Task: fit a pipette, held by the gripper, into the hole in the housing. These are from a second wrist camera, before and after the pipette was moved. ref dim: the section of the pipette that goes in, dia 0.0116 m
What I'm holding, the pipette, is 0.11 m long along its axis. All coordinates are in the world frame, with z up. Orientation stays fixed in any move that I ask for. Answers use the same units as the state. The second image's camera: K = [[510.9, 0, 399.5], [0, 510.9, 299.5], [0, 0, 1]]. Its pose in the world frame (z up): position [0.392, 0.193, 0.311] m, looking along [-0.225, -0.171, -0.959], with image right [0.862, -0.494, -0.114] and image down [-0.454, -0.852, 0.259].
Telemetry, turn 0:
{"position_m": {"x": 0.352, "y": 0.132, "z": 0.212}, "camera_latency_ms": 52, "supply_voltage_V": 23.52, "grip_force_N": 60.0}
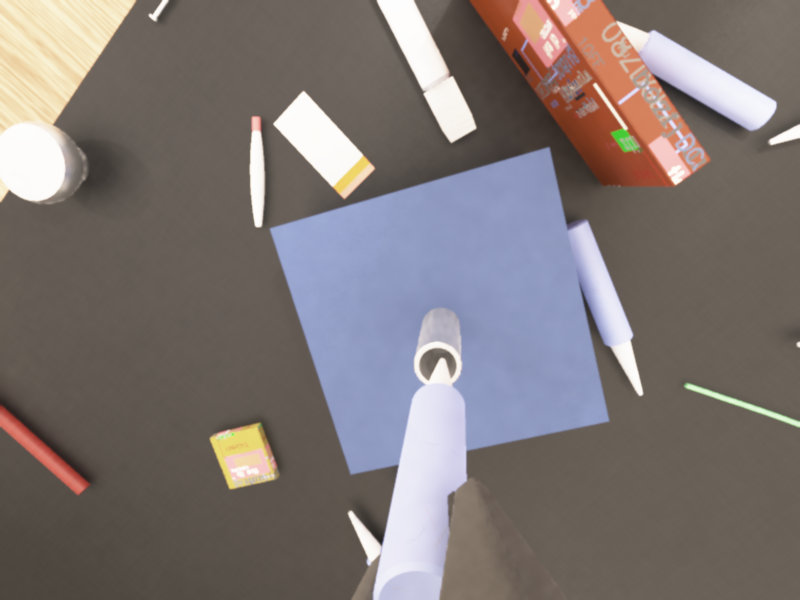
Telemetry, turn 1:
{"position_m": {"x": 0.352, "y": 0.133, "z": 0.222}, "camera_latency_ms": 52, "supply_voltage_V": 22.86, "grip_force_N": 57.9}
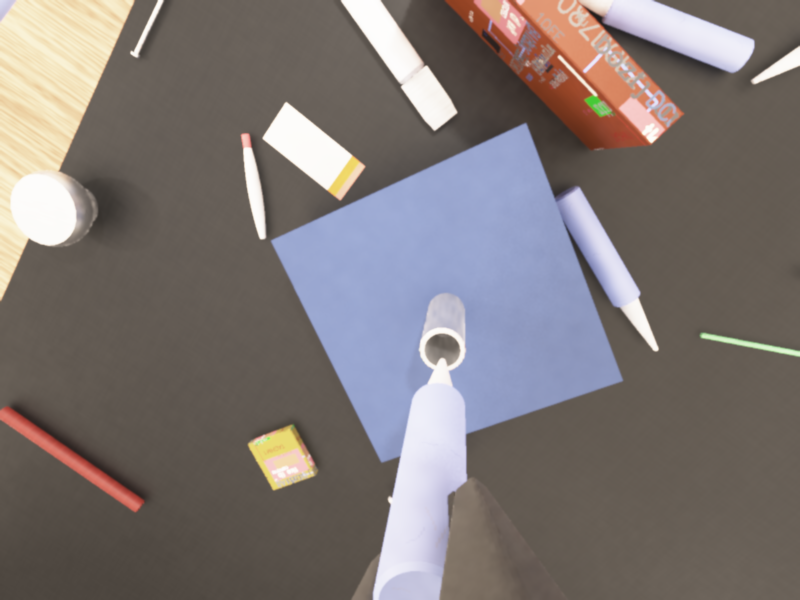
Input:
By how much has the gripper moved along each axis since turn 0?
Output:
{"x": 0.000, "y": 0.001, "z": 0.010}
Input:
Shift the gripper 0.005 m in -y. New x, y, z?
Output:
{"x": 0.352, "y": 0.128, "z": 0.222}
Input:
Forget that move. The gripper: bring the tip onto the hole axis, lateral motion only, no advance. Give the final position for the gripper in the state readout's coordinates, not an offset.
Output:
{"x": 0.352, "y": 0.134, "z": 0.222}
